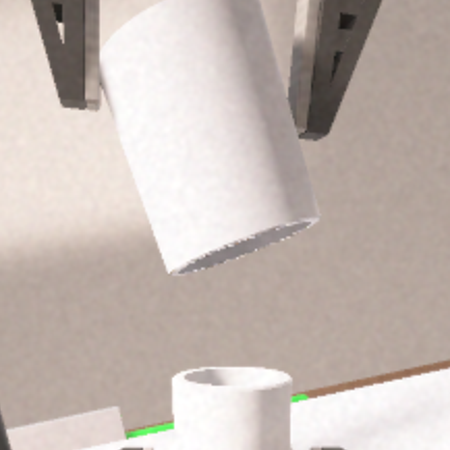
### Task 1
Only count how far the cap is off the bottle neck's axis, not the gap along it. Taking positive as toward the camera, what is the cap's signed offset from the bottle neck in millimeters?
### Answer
+4 mm
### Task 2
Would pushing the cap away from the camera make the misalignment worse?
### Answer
No
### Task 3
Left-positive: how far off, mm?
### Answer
-2 mm
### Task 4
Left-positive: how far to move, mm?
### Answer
2 mm
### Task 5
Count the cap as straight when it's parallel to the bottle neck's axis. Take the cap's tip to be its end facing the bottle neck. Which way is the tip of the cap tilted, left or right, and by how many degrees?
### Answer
Right, 19 degrees
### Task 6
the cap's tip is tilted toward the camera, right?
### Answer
yes
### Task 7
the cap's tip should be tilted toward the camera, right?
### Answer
no
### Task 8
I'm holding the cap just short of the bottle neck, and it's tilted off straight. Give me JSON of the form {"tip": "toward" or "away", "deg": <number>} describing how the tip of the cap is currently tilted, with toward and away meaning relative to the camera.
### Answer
{"tip": "toward", "deg": 4}
